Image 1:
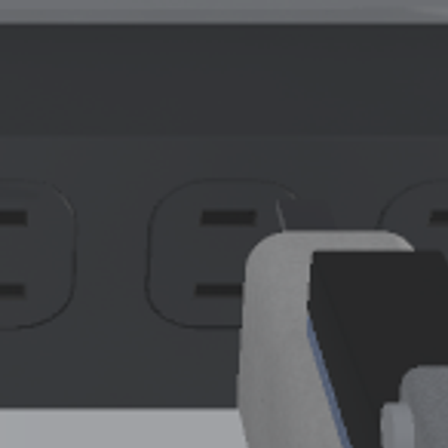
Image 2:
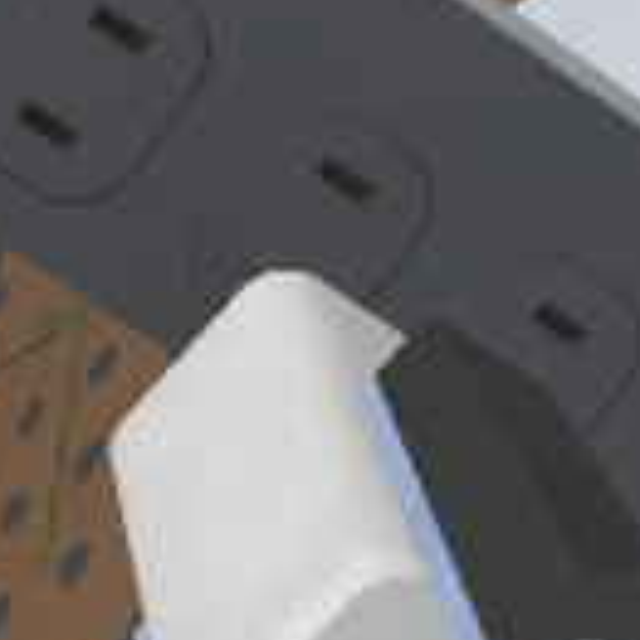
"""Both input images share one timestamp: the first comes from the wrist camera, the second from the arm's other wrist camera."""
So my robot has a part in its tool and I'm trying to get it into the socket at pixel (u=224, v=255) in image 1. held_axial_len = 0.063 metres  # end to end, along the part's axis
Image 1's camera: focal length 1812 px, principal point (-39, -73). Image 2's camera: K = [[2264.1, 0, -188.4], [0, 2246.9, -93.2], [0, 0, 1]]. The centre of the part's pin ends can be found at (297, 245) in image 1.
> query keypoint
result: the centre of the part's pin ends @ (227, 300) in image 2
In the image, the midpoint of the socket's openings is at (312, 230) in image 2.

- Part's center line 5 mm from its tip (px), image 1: (304, 266)
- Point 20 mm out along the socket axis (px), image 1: (244, 359)
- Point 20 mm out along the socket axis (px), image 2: (373, 306)
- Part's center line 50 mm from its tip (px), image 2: (331, 616)
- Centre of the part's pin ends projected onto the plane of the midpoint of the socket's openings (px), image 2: (204, 264)
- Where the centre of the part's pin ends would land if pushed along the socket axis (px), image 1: (285, 199)
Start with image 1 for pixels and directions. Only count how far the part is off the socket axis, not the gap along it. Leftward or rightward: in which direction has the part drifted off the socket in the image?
Rightward
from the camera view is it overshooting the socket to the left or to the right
to the right
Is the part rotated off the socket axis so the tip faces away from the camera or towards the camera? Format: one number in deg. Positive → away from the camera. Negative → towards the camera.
8
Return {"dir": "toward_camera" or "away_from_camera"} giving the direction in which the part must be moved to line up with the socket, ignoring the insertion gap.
{"dir": "away_from_camera"}
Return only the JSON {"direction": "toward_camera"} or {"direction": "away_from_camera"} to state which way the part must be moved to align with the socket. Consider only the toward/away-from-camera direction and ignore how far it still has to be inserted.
{"direction": "away_from_camera"}
